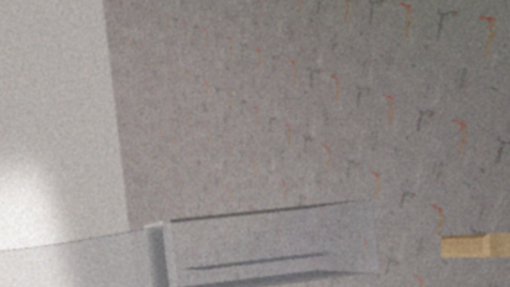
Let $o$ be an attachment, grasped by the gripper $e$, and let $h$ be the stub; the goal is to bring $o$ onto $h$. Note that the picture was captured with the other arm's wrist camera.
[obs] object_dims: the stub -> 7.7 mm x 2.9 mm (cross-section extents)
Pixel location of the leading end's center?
[343, 237]
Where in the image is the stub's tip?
[460, 246]
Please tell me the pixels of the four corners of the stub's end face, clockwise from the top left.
[440, 239], [482, 237], [483, 253], [441, 253]
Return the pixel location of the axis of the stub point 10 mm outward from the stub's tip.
[391, 247]
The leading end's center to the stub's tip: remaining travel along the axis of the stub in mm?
16.5 mm
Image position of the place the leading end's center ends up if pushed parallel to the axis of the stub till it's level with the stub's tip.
[460, 235]
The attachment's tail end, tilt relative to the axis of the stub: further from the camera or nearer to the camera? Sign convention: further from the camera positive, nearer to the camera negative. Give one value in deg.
0
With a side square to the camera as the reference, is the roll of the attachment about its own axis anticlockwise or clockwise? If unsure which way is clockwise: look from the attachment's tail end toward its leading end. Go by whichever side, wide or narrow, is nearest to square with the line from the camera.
clockwise
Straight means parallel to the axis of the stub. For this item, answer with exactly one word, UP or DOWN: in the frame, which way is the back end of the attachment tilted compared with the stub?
DOWN
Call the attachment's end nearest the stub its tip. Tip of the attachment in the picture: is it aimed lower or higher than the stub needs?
higher
